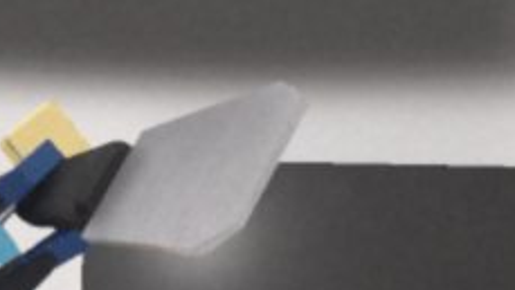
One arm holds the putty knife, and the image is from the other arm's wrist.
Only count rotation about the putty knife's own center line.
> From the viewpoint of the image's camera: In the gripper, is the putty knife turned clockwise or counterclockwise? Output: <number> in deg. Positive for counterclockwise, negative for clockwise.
17
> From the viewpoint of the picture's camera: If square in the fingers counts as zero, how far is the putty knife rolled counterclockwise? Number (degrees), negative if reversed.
17
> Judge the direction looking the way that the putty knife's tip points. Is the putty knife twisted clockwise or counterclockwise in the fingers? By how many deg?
Clockwise, 17°
